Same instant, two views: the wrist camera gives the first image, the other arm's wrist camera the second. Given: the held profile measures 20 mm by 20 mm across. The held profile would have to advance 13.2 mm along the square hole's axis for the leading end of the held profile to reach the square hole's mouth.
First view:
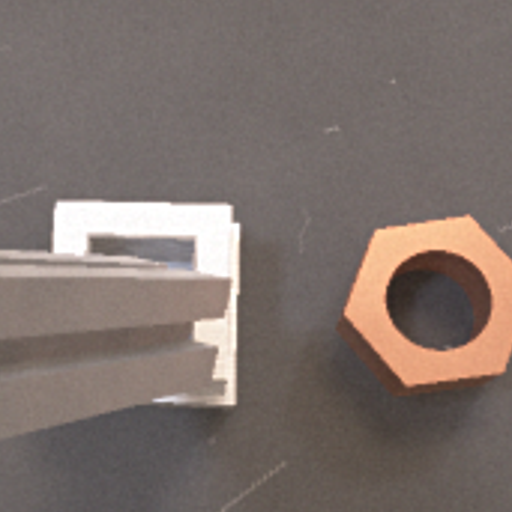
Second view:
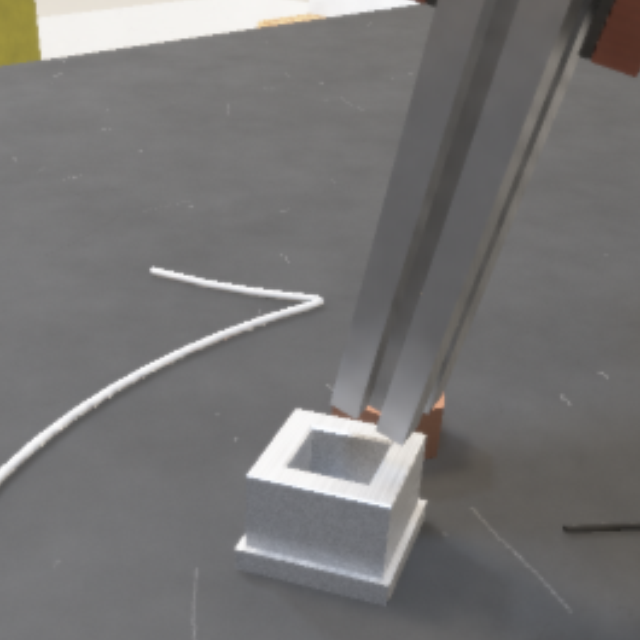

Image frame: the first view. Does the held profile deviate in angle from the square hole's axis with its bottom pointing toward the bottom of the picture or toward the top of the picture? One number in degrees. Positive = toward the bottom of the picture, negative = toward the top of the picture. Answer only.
-12
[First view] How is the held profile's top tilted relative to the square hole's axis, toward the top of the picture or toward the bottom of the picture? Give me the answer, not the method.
Down
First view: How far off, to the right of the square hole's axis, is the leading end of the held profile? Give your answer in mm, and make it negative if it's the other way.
6
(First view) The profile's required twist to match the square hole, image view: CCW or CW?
CCW
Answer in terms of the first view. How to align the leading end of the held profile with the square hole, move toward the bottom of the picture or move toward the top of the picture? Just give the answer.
Up
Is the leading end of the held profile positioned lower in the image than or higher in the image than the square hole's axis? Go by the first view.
Lower
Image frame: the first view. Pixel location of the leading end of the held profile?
[170, 320]
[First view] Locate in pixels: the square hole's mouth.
[139, 288]
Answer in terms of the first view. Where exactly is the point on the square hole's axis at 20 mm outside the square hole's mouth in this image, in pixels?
[134, 264]
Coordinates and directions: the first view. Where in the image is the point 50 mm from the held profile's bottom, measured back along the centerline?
[64, 329]
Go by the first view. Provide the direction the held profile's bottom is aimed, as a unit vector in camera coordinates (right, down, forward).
[0.42, 0.00, 0.91]
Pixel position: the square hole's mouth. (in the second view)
[339, 453]
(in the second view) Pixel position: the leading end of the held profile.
[386, 400]
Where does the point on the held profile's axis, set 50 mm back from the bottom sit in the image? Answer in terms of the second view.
[443, 232]
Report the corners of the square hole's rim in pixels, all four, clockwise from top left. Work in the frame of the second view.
[312, 425], [391, 441], [369, 483], [285, 465]
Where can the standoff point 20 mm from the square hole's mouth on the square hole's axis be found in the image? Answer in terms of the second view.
[345, 379]
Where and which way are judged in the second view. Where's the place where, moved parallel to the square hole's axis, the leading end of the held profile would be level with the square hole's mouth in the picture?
[381, 447]
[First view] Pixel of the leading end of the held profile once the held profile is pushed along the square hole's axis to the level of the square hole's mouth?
[171, 333]
